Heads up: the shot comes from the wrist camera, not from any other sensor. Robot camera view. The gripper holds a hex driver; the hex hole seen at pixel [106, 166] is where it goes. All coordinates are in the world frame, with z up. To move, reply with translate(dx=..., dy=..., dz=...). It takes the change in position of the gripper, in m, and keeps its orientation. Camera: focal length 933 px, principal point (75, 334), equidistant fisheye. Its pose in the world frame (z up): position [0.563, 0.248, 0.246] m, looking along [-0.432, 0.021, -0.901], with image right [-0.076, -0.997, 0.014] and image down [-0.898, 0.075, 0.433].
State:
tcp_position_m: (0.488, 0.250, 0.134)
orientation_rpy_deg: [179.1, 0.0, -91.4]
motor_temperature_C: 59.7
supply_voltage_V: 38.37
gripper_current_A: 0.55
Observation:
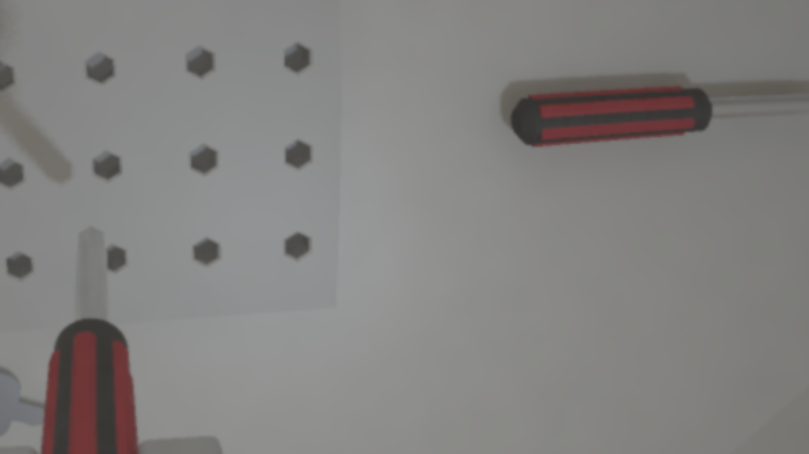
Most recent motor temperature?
59.7 C
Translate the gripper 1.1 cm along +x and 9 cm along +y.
translate(dx=0.011, dy=0.090, dz=0.000)
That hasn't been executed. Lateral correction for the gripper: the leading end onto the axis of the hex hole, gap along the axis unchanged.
translate(dx=0.010, dy=-0.006, dz=0.000)
